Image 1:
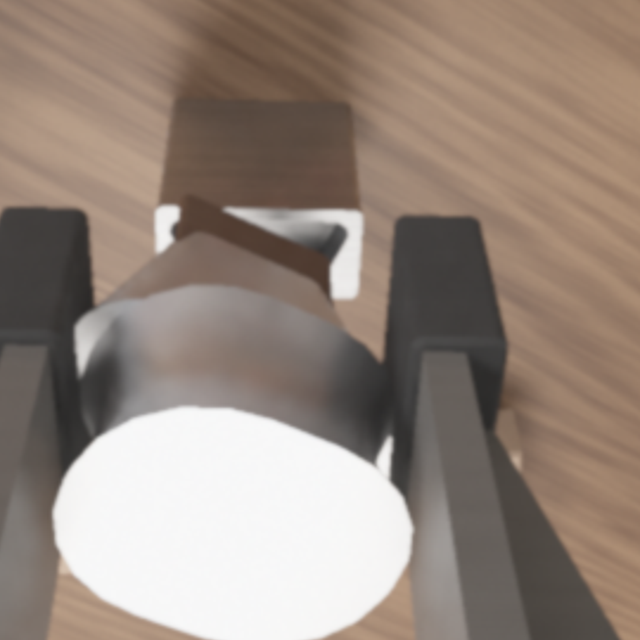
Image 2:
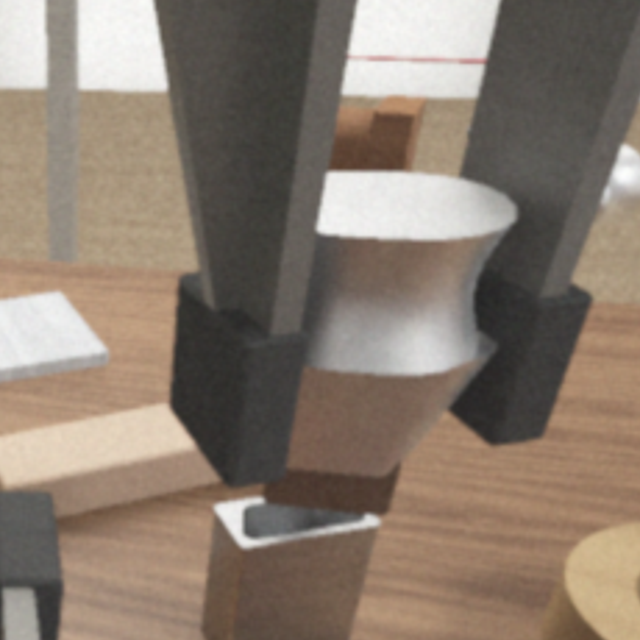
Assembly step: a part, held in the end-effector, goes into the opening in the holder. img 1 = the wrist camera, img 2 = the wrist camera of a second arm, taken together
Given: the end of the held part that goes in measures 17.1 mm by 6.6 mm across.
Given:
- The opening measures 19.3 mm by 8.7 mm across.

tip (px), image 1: (245, 247)
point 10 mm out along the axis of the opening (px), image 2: (306, 457)
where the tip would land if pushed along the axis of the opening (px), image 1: (246, 219)
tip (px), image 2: (324, 498)

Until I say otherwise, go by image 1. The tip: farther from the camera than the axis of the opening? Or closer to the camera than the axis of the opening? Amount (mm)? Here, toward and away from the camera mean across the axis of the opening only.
4 mm closer

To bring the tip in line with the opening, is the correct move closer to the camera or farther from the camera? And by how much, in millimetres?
4 mm farther
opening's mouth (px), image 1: (258, 253)

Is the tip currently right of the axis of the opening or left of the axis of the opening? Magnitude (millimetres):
1 mm left

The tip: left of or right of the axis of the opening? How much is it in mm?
1 mm left
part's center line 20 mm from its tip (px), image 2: (350, 369)

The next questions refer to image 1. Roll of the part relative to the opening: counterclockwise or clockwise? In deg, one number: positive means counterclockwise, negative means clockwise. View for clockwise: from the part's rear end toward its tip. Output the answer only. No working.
-27

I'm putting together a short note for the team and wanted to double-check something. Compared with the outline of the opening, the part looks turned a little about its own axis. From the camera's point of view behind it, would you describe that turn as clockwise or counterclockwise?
Clockwise
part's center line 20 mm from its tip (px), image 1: (240, 368)
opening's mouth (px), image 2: (295, 514)
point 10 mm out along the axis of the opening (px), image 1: (257, 308)
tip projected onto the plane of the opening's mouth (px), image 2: (317, 529)

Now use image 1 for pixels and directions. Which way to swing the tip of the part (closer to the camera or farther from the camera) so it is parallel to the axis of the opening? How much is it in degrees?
0°

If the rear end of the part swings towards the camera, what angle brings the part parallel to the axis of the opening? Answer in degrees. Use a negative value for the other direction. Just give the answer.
0
